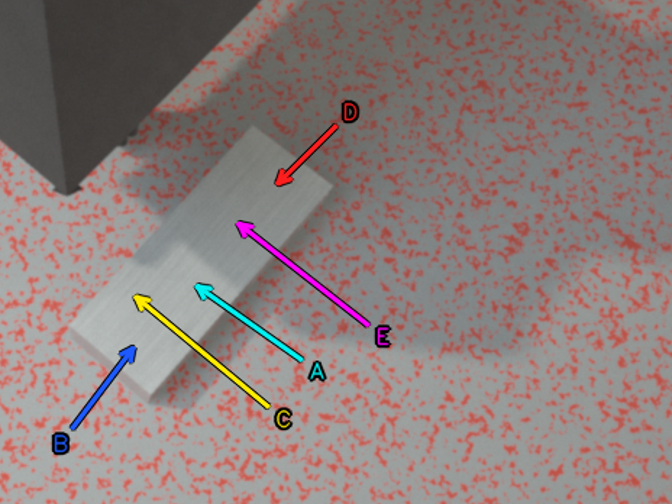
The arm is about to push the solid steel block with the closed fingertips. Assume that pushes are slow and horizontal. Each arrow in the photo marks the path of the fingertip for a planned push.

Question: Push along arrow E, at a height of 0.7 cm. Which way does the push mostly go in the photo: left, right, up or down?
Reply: left

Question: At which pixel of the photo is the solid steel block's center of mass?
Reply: (200, 263)

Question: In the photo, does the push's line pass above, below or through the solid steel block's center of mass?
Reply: Above it

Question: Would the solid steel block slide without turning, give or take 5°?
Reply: No.
